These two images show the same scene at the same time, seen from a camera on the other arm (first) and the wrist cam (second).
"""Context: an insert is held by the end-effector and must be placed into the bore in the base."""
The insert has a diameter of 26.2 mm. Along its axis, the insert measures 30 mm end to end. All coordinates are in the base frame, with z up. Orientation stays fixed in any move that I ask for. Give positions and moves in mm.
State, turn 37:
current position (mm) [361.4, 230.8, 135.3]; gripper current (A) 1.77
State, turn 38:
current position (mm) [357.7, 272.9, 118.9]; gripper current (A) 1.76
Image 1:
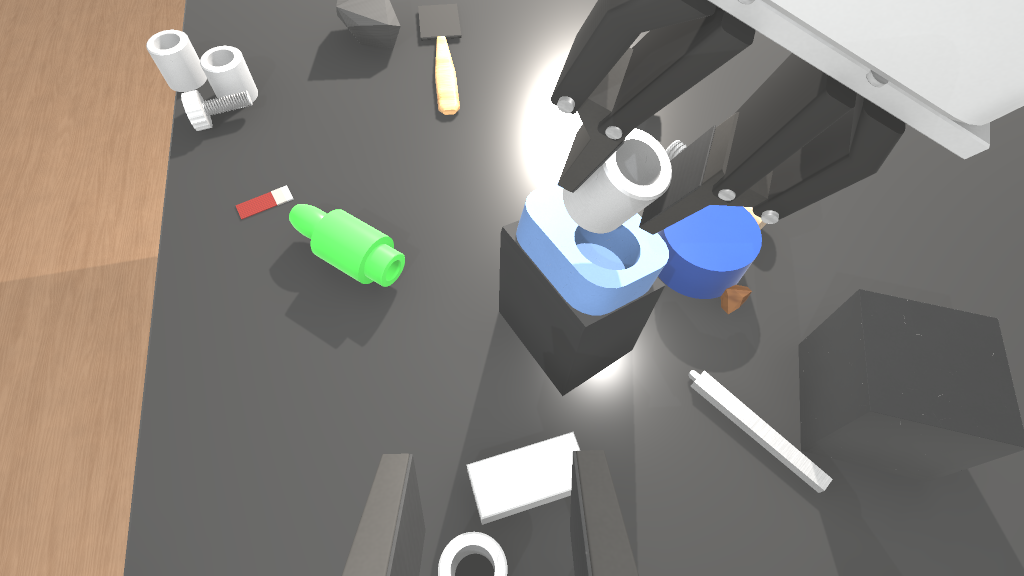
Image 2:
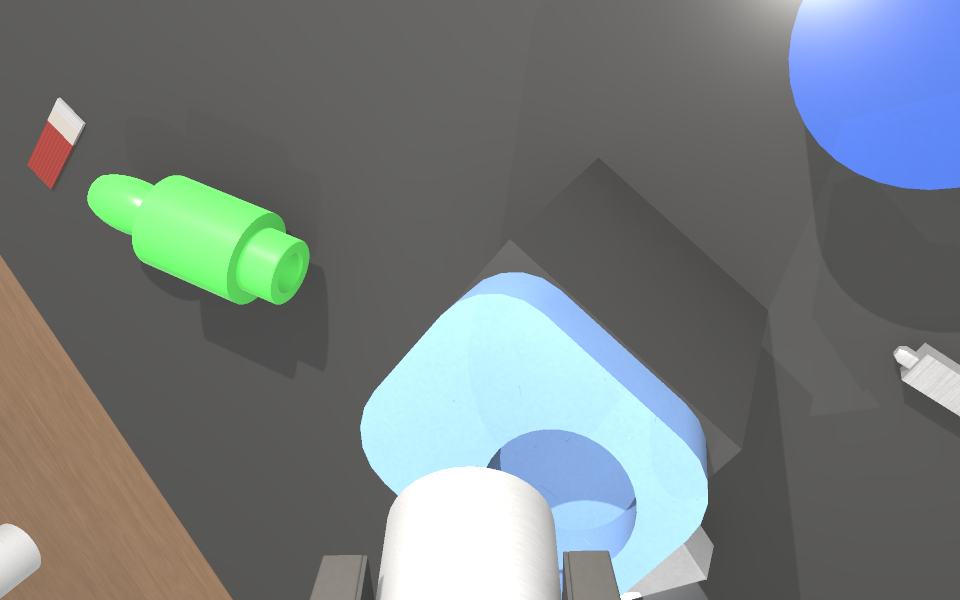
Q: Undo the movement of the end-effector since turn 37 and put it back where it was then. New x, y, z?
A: [361.4, 230.8, 135.3]
